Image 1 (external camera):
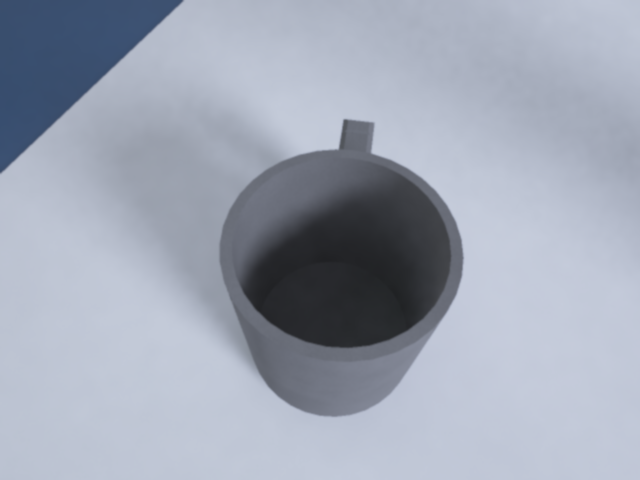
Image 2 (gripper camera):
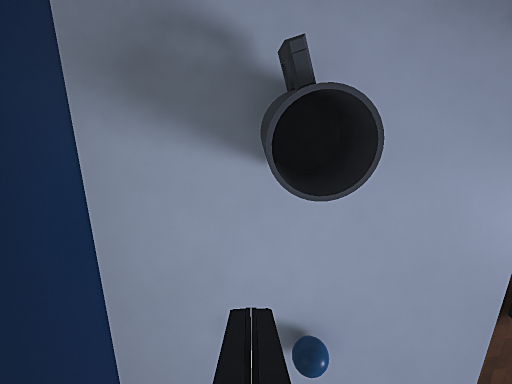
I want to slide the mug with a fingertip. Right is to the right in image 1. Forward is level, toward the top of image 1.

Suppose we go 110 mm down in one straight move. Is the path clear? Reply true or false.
true
